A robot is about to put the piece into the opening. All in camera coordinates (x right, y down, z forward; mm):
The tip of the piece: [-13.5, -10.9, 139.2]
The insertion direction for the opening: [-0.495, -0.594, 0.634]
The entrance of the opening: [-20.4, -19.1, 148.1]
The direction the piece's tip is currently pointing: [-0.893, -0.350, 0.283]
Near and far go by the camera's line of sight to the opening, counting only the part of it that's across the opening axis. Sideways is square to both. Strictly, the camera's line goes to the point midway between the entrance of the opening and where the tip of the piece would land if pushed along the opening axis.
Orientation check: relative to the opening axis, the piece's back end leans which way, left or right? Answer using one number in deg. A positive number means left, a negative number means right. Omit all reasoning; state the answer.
-28
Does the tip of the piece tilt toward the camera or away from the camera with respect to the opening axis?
toward
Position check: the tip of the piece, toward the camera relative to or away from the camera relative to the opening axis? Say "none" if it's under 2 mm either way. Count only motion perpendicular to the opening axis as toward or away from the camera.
none
